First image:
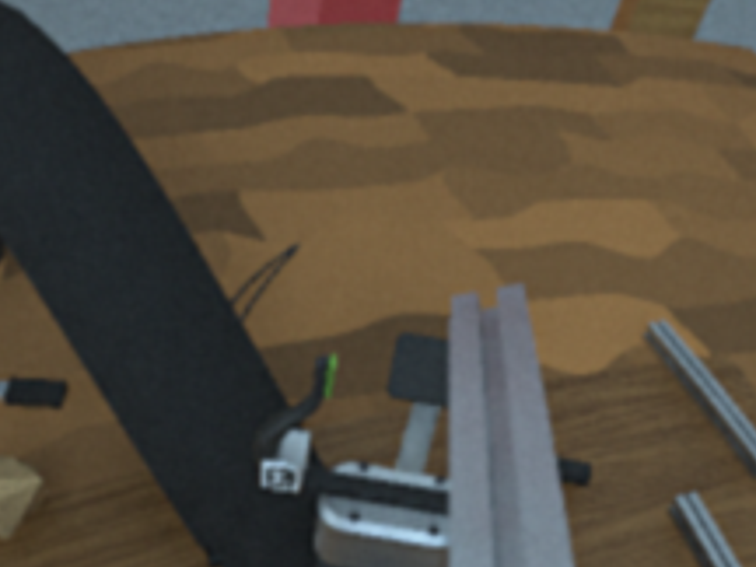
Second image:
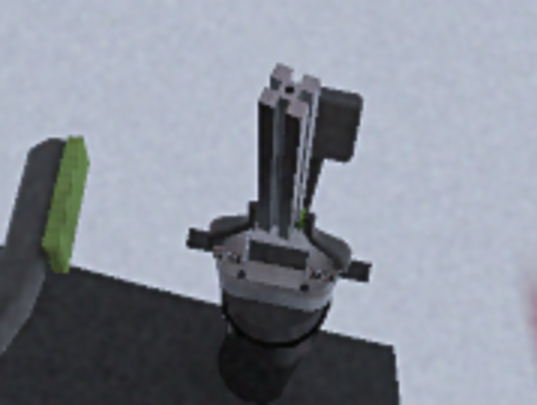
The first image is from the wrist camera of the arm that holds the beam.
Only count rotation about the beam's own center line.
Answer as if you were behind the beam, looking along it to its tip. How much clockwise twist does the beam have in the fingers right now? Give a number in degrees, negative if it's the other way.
-12.5
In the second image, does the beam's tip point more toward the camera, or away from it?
toward
